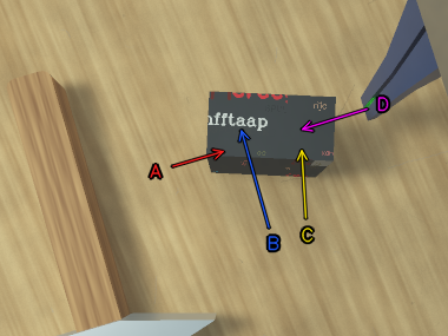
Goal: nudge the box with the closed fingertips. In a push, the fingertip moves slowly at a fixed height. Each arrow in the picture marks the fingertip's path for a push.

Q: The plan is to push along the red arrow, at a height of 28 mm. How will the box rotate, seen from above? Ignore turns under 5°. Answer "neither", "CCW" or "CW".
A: neither
